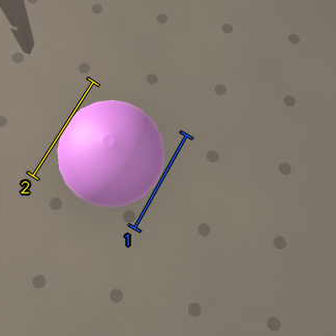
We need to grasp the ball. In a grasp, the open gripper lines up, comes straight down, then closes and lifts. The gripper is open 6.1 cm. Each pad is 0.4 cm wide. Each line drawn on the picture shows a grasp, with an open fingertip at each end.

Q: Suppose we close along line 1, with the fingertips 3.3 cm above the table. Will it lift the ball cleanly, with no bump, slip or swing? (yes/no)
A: no
